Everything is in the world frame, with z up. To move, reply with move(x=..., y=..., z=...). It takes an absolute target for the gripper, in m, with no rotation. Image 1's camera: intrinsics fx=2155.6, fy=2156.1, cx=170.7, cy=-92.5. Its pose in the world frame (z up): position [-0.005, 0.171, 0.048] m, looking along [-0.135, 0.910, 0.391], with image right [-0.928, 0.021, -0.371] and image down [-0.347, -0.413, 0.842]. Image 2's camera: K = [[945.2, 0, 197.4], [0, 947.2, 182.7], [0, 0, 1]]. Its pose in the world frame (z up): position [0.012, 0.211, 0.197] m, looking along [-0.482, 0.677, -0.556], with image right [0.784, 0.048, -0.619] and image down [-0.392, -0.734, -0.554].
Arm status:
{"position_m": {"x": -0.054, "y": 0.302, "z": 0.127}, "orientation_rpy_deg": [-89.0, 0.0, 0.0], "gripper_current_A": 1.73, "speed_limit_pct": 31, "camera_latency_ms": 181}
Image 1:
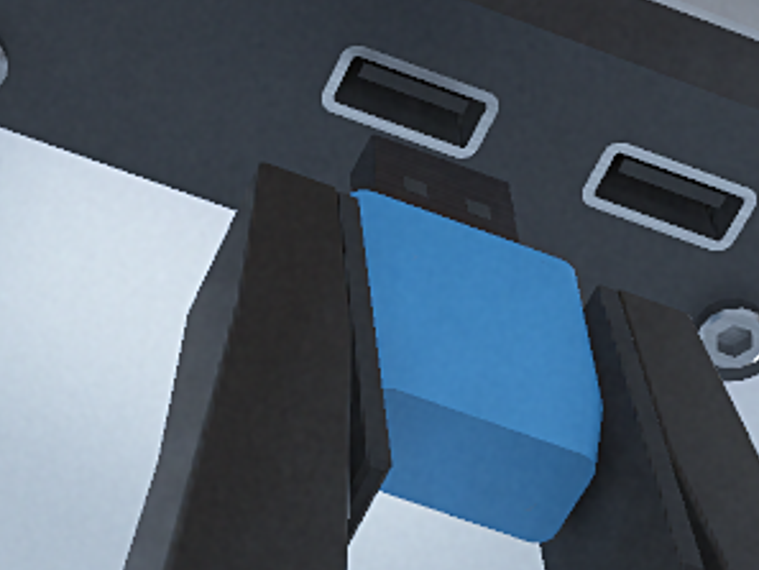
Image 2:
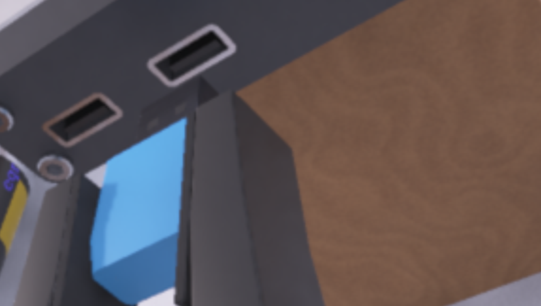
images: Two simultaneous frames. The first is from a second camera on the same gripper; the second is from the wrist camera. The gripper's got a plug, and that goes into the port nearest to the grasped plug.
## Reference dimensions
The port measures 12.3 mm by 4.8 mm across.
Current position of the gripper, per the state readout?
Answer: {"x": -0.054, "y": 0.302, "z": 0.127}
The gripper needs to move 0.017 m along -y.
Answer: move(x=-0.054, y=0.285, z=0.127)
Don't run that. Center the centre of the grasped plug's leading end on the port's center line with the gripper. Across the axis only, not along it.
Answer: move(x=-0.053, y=0.302, z=0.126)
